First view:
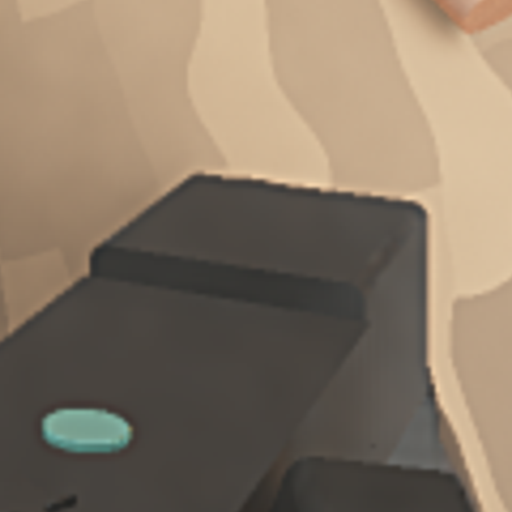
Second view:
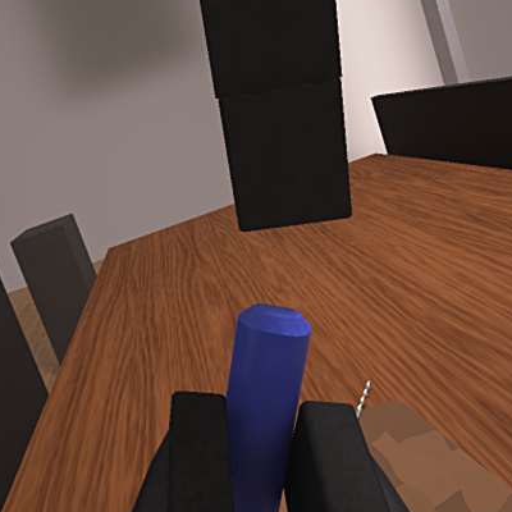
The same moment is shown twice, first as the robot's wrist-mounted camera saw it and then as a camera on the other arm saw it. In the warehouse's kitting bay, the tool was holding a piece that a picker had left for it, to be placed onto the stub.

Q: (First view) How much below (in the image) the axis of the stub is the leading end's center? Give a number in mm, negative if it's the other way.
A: -12.0
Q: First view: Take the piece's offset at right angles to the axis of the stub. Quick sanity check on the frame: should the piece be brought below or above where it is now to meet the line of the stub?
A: Below
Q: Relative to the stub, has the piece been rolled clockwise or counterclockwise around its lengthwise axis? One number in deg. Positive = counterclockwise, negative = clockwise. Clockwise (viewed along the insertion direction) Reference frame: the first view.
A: +3.2
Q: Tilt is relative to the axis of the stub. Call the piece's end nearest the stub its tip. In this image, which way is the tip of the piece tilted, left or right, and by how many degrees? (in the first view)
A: Right, 16.7 degrees
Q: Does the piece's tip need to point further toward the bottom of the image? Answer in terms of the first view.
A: Yes
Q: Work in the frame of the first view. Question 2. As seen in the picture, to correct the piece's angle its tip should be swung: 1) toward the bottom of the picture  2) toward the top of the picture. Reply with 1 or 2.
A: 1
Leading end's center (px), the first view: [303, 280]
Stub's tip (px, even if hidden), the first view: [275, 398]
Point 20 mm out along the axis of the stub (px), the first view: [285, 455]
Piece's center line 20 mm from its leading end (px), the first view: [233, 361]
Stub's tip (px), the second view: [276, 310]
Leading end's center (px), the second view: [290, 208]
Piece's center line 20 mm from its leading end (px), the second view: [276, 98]
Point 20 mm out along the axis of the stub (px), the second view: [295, 190]
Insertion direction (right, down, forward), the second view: [-0.11, 0.97, 0.20]
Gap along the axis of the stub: 14.5 mm
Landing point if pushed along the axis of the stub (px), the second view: [278, 284]
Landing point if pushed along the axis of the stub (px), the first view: [295, 255]
